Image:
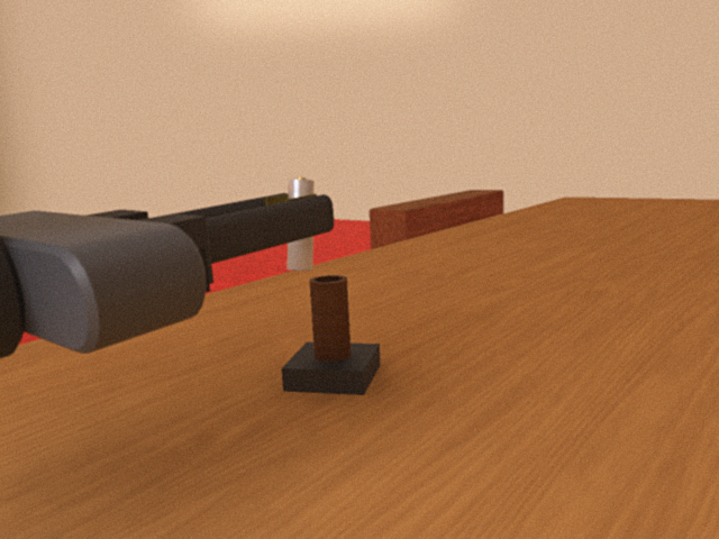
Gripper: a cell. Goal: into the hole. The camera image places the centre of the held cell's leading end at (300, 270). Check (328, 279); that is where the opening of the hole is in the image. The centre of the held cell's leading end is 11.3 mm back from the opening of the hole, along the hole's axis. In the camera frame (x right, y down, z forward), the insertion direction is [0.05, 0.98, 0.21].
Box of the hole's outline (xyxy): [314, 276, 342, 282]
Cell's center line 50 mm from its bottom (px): (301, 180)
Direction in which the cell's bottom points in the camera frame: [-0.02, 1.00, 0.05]
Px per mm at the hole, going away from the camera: 0.4
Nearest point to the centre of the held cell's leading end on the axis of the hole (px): (327, 260)
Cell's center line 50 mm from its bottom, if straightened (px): (293, 180)
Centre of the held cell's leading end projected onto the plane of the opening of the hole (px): (301, 289)

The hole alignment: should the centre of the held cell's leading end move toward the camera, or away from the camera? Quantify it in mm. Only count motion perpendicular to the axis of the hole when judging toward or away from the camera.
Can't tell exactly from this view: somewhere between 18.0 mm away and 31.0 mm away. A closer look or another angle would help.

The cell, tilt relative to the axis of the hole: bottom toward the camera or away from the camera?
Toward

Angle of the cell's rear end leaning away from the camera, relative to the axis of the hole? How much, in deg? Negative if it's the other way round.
9

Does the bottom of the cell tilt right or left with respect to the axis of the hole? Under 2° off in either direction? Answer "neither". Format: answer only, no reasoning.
Left

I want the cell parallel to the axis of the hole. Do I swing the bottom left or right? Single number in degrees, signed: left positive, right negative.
-5
